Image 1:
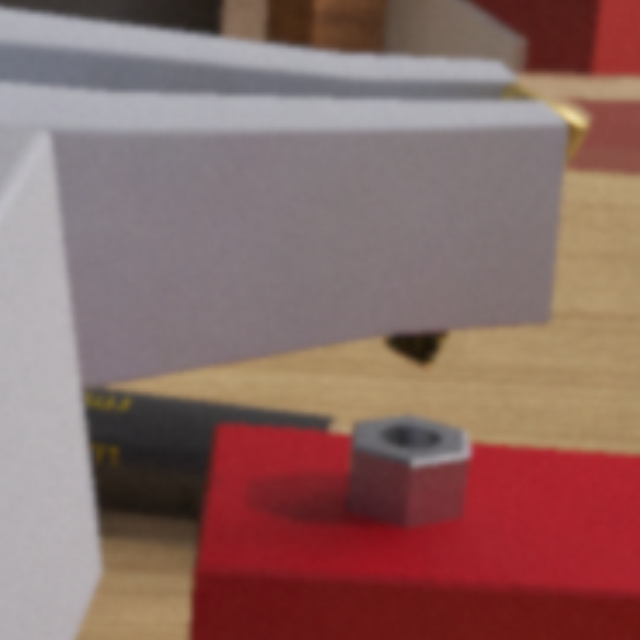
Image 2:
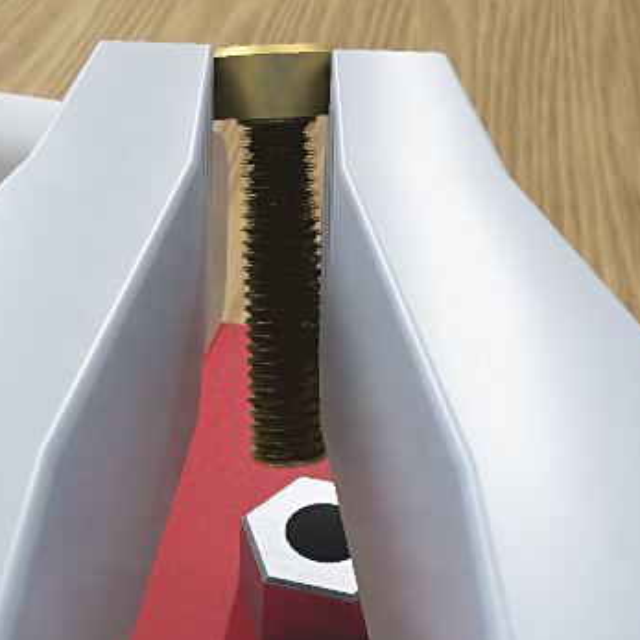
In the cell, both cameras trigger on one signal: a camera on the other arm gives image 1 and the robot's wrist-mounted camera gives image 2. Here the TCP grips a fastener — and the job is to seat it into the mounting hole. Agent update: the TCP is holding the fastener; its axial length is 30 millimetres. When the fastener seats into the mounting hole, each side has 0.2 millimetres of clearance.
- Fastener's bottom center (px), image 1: (406, 356)
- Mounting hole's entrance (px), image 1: (410, 436)
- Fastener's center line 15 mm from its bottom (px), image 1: (479, 228)
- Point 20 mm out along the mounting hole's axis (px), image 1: (428, 249)
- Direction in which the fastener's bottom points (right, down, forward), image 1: [-0.50, 0.86, 0.09]
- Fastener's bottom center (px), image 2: (290, 457)
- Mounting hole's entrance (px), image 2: (326, 532)
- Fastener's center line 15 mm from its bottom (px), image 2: (281, 252)
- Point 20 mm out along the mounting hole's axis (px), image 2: (342, 316)
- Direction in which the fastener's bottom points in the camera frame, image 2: [0.04, 1.00, 0.07]
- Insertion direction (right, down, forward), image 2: [-0.04, 0.86, 0.50]
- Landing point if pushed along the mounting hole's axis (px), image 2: (286, 534)
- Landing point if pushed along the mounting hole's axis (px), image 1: (400, 425)

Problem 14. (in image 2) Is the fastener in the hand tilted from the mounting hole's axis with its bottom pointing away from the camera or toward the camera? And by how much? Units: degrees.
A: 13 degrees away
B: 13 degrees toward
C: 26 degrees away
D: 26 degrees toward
D

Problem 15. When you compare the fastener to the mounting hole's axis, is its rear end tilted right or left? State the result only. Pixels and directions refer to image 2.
Left

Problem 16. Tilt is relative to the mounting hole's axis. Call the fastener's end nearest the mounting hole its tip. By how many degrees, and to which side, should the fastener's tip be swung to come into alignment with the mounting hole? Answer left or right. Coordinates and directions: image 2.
6 degrees, left

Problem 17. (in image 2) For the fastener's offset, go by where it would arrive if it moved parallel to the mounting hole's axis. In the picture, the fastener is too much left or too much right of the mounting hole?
Too much left

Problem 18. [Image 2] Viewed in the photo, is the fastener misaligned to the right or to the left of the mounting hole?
Left

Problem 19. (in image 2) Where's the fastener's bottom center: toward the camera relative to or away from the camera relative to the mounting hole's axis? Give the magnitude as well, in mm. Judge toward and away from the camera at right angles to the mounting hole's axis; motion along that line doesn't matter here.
0.5 mm toward
